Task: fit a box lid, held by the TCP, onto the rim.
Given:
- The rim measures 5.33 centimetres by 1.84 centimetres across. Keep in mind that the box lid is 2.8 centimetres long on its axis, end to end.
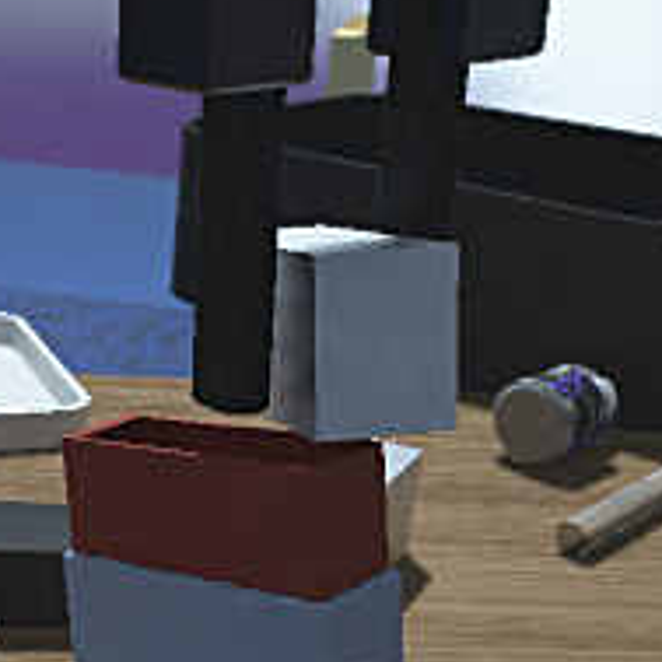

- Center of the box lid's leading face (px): (321, 407)
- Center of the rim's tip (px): (214, 439)
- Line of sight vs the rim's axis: 76 degrees
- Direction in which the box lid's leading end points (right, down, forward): [0.06, 0.97, 0.24]
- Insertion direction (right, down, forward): [0.10, 0.96, 0.27]
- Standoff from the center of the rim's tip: 1.6 mm
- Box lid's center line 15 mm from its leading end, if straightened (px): (316, 320)
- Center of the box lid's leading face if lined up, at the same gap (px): (213, 430)
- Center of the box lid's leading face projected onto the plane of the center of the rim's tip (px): (321, 416)
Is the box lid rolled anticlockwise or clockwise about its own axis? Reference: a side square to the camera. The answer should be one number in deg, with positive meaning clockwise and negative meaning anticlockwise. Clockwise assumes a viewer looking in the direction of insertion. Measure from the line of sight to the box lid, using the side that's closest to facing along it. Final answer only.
-20
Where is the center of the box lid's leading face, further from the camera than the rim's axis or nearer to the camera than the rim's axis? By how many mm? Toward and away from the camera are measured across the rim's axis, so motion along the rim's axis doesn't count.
Can't tell exactly from this view: probably between 6.0 mm further and 17.0 mm further. I'd look again from closer, or from another side.
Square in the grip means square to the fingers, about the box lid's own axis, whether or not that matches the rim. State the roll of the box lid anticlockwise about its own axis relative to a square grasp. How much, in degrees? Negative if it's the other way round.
-24
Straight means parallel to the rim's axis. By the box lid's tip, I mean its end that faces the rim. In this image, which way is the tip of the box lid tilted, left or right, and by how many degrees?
Left, 2 degrees
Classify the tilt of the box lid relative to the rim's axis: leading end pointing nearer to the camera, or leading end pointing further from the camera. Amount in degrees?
3 degrees nearer
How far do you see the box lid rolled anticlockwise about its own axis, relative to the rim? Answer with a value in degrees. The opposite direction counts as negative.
-35
